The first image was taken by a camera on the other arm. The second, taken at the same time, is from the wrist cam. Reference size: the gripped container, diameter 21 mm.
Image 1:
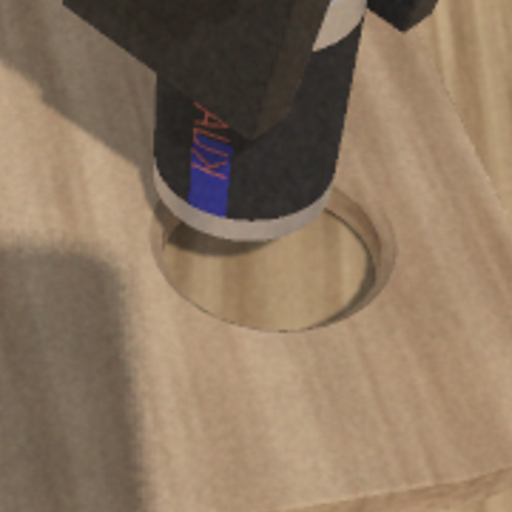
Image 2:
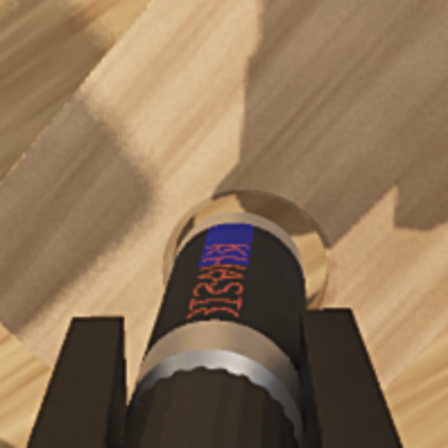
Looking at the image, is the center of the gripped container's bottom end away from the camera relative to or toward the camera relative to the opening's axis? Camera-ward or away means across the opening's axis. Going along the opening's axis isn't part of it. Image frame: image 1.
away
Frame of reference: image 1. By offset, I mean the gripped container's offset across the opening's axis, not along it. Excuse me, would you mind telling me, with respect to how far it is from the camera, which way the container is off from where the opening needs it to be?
Too far from the camera
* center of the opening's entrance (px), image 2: (249, 274)
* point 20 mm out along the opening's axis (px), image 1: (290, 107)
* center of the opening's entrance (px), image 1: (273, 236)
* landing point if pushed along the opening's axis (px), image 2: (244, 248)
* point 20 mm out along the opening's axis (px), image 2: (237, 358)
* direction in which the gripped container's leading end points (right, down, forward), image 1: [-0.07, 0.58, 0.81]
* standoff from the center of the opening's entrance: 5.7 mm
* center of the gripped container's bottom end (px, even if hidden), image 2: (240, 267)
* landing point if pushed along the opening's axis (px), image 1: (238, 221)
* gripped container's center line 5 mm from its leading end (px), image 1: (245, 155)
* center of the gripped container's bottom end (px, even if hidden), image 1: (241, 187)
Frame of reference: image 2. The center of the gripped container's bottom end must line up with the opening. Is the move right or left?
right
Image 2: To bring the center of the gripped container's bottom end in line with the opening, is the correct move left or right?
right
